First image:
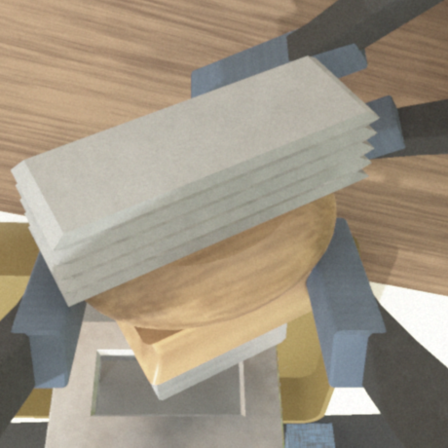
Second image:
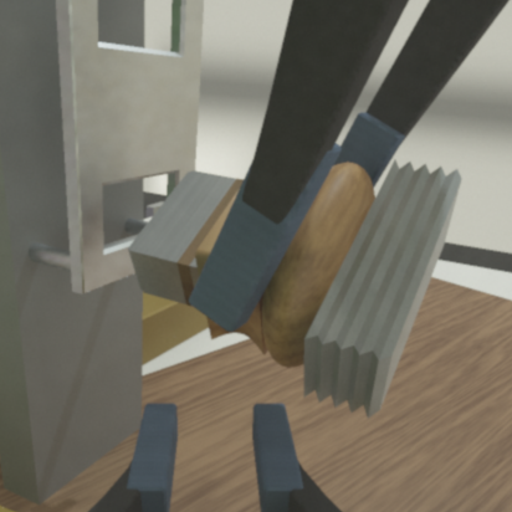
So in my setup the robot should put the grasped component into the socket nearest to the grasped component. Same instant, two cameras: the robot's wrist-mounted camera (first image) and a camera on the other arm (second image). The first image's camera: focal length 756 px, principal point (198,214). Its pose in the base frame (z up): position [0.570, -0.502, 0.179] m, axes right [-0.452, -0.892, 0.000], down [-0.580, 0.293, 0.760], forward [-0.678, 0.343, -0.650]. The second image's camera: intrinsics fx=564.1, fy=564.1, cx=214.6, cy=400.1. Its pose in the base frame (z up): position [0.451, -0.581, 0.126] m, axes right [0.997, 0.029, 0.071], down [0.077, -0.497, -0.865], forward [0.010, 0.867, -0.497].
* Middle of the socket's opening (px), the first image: (168,382)
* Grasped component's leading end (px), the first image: (209,348)
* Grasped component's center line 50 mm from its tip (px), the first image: (201,194)
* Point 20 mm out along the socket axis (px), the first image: (166,337)
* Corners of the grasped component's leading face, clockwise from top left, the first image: (137,355), (252,301), (281,341), (162,400)
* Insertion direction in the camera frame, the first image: [0.00, 0.65, 0.76]
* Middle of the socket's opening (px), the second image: (144,209)
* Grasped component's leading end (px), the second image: (164,229)
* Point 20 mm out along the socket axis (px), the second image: (208,222)
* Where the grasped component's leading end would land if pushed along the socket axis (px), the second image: (123,221)
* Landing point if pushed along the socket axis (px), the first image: (209,376)
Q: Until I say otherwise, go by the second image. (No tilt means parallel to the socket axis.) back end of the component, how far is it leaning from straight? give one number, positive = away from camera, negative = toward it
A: +2.6°
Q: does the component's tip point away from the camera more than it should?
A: no
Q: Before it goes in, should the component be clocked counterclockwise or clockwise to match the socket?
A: clockwise
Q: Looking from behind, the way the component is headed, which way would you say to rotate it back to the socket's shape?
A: Clockwise.
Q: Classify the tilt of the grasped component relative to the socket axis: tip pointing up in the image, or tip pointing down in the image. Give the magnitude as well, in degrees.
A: Up, 1.1 degrees
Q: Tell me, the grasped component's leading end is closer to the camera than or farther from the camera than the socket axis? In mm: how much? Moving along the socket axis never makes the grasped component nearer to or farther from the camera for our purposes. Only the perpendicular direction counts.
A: Closer, 9 mm
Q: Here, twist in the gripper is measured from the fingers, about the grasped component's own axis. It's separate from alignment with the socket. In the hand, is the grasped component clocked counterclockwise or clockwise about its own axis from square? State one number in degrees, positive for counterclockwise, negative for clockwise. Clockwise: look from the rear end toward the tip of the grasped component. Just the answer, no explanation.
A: 27.8
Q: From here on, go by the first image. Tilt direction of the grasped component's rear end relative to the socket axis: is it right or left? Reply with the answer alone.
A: Left
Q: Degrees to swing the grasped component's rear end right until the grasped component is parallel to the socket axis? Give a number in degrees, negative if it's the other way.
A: 2.2
